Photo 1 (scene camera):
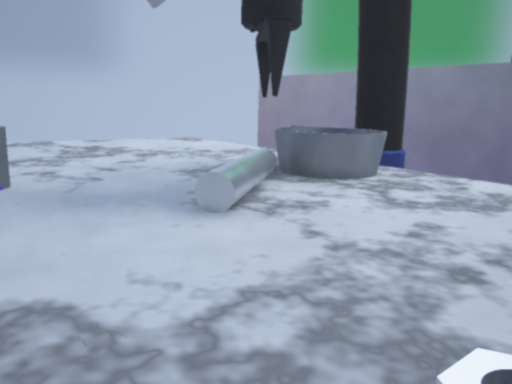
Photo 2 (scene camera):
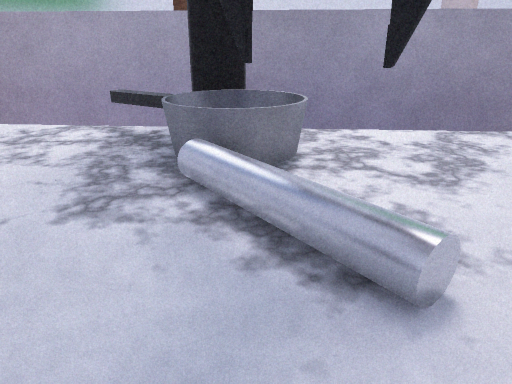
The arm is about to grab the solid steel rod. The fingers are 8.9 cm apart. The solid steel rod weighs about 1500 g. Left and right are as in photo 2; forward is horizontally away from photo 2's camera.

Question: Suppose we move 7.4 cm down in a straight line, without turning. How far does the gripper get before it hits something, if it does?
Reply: About 6.4 cm
